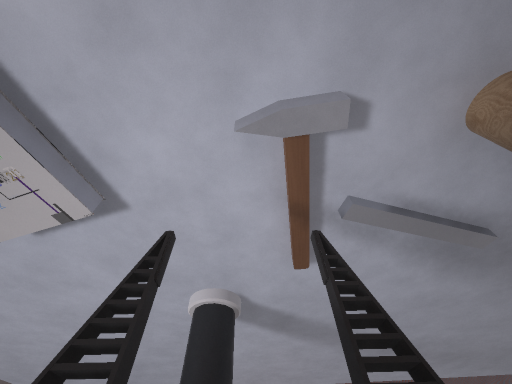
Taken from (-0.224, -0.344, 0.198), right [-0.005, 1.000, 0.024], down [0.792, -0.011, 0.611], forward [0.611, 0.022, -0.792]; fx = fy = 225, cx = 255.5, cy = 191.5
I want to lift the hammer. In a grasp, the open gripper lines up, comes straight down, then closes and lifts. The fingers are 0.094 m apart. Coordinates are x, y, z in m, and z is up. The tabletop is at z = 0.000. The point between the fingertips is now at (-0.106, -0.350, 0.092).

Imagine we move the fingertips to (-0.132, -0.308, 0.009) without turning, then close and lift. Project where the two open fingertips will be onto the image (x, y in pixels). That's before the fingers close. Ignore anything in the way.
(238, 145) and (340, 146)

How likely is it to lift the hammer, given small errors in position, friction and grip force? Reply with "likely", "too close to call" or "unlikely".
likely
